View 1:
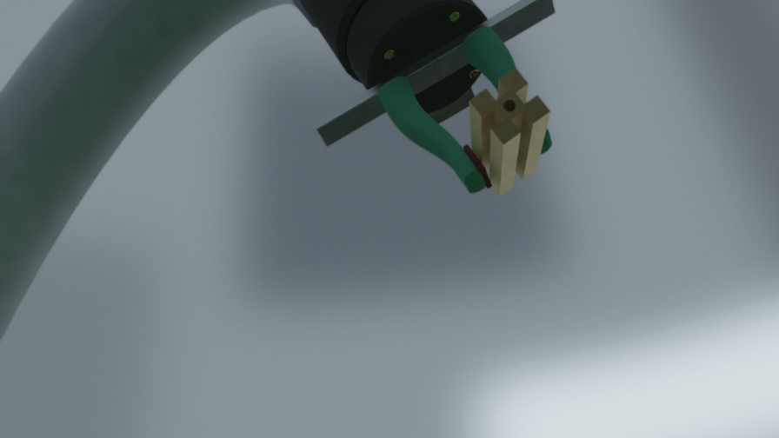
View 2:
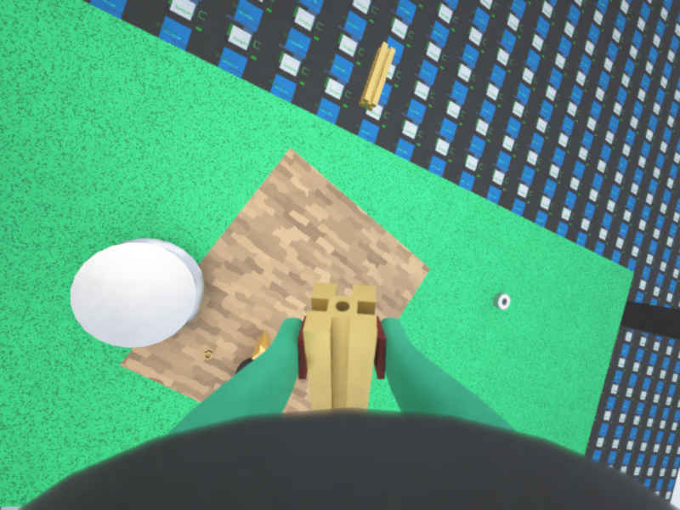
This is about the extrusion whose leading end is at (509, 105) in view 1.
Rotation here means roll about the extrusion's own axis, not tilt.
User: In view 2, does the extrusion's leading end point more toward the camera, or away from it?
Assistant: Away
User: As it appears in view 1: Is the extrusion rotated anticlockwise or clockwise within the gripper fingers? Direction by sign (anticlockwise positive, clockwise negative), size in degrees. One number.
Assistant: 5
